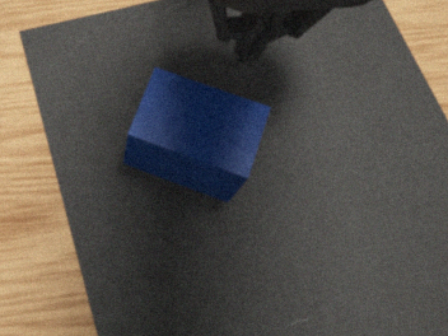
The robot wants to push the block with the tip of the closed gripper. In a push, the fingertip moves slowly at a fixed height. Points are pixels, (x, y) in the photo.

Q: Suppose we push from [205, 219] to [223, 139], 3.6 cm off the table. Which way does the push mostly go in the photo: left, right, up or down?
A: up

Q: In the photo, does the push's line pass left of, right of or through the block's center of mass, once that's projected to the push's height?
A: Right of it

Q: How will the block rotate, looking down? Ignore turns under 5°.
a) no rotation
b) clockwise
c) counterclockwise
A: c
